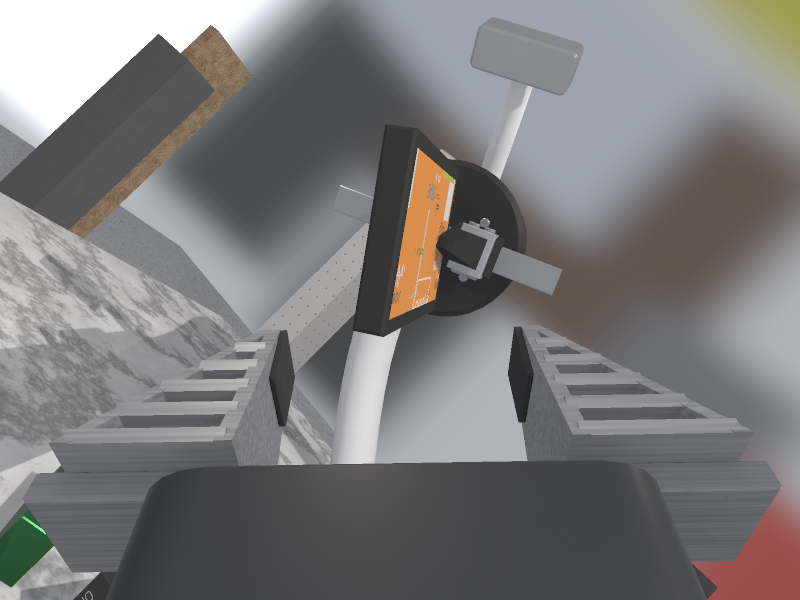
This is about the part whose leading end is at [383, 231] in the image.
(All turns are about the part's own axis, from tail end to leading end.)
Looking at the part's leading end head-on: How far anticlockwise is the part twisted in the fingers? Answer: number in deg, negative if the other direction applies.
11
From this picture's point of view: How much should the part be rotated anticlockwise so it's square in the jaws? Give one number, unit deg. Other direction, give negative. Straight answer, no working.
-11
